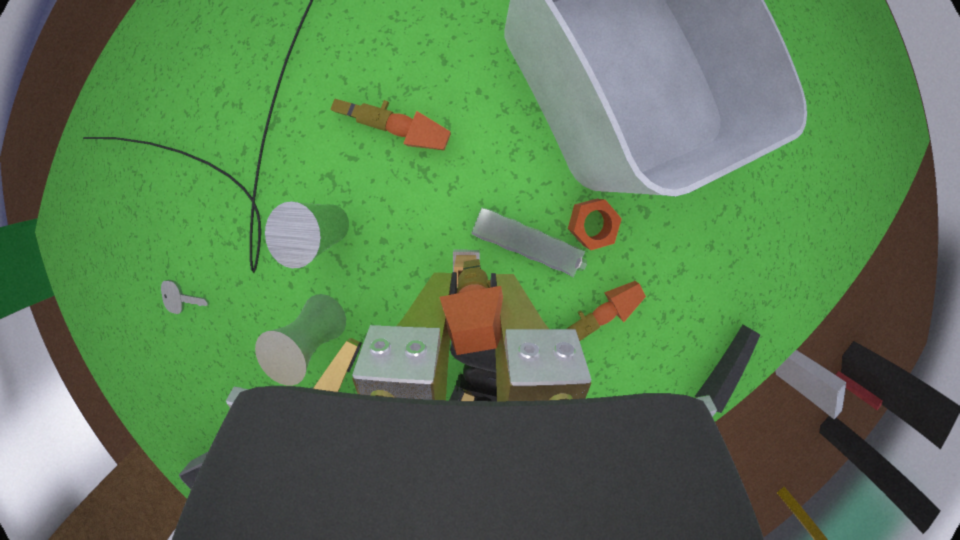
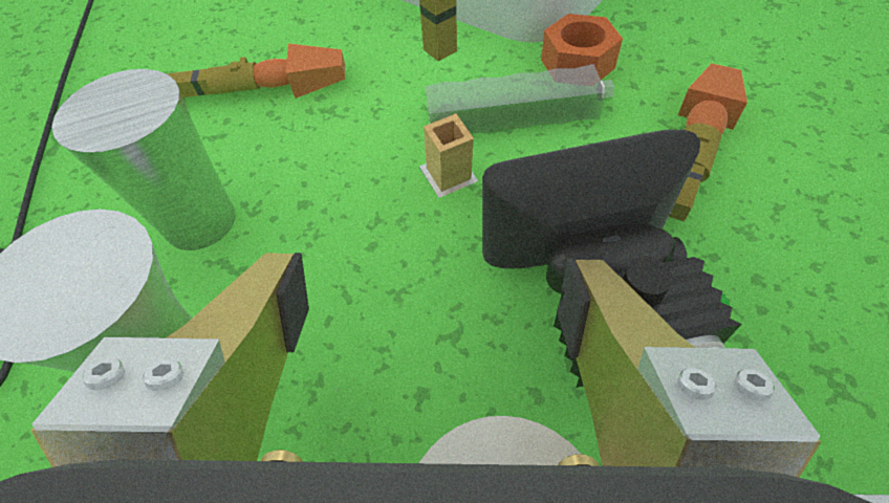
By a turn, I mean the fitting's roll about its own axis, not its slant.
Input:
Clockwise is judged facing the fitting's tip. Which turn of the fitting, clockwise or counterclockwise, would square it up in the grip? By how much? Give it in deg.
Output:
counterclockwise, 12°
